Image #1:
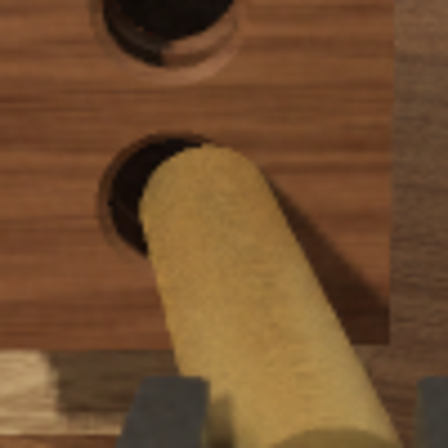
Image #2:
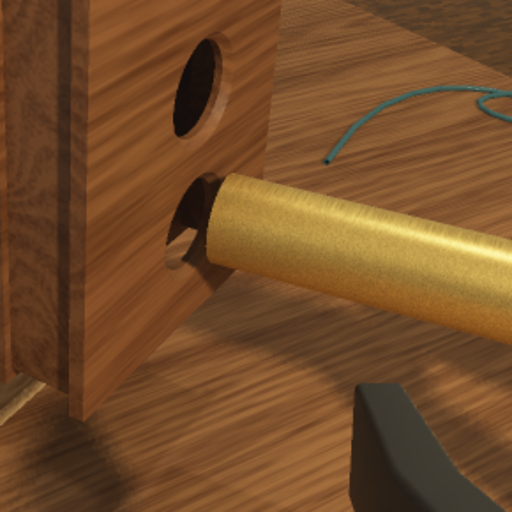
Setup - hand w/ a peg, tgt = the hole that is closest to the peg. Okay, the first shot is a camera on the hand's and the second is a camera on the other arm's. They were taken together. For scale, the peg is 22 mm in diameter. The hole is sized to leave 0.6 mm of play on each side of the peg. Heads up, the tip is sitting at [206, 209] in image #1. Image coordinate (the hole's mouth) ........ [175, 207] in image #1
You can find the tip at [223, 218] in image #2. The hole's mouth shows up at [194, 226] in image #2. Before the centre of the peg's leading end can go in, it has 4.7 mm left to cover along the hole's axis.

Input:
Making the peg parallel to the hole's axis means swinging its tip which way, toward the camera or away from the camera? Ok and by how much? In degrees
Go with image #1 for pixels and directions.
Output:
1 deg toward
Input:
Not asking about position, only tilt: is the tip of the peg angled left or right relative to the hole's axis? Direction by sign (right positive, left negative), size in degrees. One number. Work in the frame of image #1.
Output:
-7
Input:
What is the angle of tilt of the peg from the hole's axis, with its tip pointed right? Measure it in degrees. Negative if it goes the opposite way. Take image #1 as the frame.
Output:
-7
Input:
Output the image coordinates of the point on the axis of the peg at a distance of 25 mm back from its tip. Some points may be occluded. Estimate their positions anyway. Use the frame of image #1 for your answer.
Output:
[227, 263]
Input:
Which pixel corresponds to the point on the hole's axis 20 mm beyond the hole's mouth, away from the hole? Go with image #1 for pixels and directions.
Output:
[172, 251]
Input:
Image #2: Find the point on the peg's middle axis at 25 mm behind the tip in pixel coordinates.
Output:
[324, 244]
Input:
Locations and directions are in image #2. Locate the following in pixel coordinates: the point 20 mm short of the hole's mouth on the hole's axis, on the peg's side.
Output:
[270, 253]
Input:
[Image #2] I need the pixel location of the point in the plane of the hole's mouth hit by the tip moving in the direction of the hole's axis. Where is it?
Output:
[206, 212]
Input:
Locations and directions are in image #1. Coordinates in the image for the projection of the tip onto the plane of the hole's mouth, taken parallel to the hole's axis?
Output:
[206, 199]
